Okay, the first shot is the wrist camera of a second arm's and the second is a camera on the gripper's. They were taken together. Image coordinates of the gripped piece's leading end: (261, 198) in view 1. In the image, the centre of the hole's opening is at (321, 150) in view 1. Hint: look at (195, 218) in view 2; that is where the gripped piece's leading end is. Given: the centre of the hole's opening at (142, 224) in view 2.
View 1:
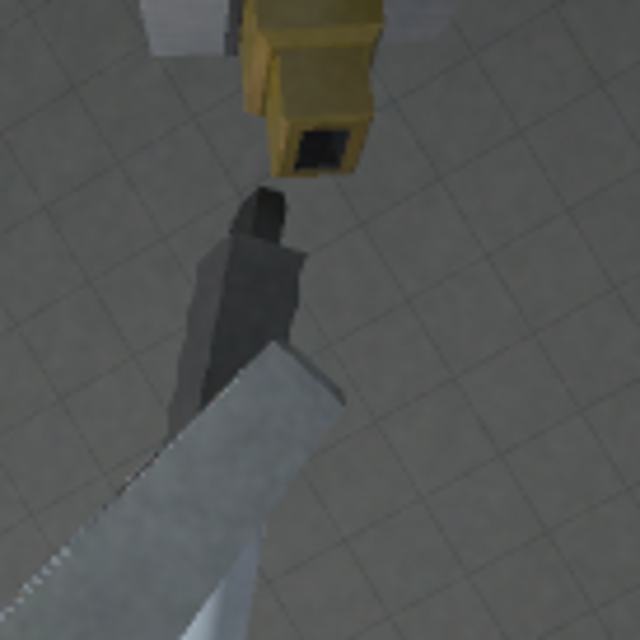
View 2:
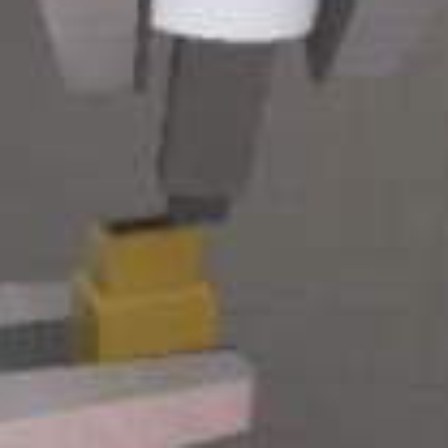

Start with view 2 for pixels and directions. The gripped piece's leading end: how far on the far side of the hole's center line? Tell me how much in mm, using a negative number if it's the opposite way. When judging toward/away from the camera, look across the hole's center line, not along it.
-2.8

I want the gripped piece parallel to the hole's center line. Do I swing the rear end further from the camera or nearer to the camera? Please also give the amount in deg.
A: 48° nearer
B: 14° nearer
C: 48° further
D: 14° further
D

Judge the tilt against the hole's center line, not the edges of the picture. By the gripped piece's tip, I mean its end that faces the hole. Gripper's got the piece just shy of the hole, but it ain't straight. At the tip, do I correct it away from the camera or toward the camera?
Toward

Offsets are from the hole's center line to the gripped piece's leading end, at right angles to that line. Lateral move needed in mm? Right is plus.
-5.9 mm

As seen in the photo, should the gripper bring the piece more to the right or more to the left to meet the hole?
It should bring it more to the left.

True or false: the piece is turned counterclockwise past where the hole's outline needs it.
False

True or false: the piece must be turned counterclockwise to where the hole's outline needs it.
True
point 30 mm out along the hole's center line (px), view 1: (368, 520)
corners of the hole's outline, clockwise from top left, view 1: (305, 131), (349, 128), (337, 168), (295, 170)
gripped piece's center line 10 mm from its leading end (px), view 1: (241, 309)
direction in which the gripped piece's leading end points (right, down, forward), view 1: [0.21, -0.90, 0.38]
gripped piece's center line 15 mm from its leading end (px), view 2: (213, 104)
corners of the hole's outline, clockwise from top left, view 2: (105, 223), (167, 214), (178, 226), (116, 235)
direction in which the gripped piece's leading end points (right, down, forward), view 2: [-0.06, 0.80, 0.60]
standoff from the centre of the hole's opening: 2.1 mm
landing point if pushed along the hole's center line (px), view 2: (194, 235)
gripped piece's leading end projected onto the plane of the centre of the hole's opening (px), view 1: (259, 176)
